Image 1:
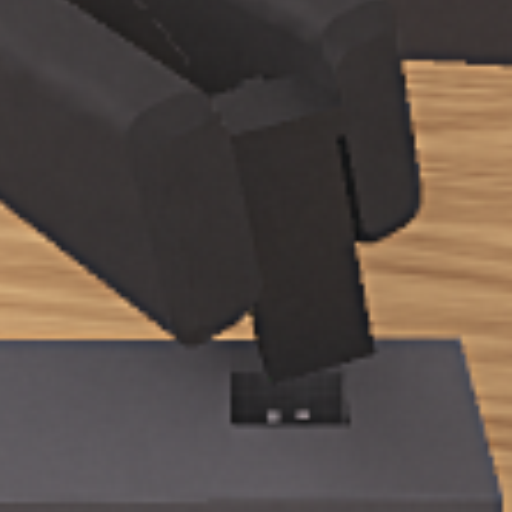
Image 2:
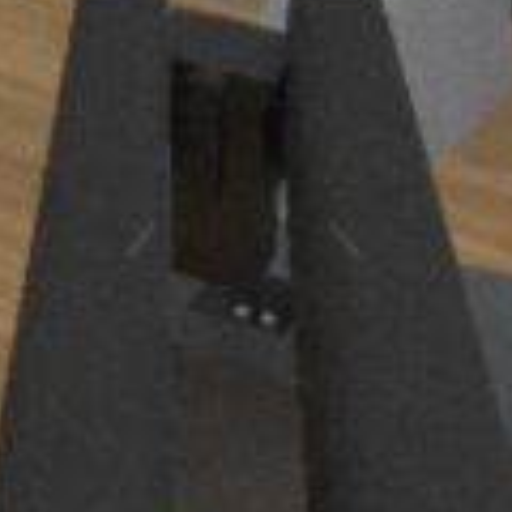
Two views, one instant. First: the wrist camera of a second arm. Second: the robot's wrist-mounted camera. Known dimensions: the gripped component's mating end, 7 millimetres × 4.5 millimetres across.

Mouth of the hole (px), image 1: (288, 398)
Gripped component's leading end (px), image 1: (315, 350)
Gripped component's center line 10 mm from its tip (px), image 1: (289, 224)
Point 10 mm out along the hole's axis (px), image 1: (292, 272)
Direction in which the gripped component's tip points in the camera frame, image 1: [0.19, 0.89, 0.42]
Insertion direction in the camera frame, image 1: [0.00, 0.91, 0.42]
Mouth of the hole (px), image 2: (251, 297)
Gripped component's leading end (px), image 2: (216, 262)
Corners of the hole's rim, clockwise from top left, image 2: (222, 262), (318, 287), (283, 334), (185, 307)
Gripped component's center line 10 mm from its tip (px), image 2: (220, 149)
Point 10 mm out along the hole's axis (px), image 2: (230, 178)
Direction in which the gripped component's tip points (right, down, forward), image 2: [0.01, 0.83, 0.56]
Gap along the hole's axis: 3.2 mm
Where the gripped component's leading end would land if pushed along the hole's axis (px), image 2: (223, 299)
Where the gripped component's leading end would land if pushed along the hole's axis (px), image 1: (313, 388)

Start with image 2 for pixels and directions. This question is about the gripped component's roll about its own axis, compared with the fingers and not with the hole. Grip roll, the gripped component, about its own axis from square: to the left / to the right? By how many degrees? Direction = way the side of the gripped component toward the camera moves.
Left, 21 degrees

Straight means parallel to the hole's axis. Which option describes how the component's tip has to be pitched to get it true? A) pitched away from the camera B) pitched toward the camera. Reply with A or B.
B

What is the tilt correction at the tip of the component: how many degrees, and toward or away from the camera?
6° toward the camera

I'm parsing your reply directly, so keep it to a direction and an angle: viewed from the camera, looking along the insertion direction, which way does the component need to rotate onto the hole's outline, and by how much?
clockwise 10°

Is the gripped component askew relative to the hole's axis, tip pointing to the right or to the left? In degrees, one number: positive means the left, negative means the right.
9

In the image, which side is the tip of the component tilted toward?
Left

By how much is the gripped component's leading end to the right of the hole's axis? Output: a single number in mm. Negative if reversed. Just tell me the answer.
-1.9

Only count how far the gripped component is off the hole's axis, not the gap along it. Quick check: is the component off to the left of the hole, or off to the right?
It's off to the left.

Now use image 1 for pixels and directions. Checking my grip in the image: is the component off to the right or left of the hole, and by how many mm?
Right, 1.6 mm

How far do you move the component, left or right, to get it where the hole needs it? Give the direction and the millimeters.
1.6 mm left
